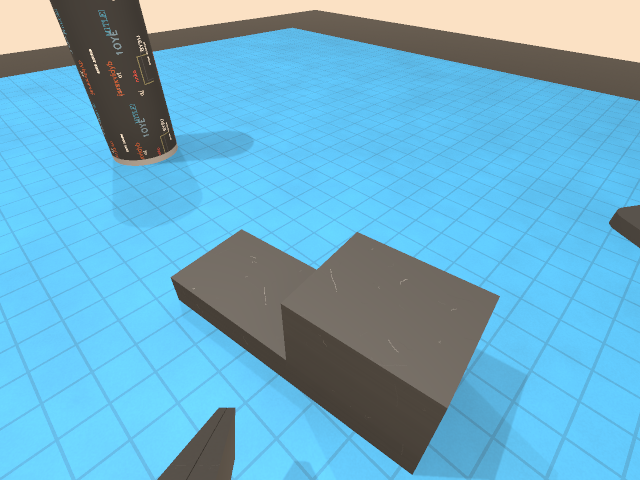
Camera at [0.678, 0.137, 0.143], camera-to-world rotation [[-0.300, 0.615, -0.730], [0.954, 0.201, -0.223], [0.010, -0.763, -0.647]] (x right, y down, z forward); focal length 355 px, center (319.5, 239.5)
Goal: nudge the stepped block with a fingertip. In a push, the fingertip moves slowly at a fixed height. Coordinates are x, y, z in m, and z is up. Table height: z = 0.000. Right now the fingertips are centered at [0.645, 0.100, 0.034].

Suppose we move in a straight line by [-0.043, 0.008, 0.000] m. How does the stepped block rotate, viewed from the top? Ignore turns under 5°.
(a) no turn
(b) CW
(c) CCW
b
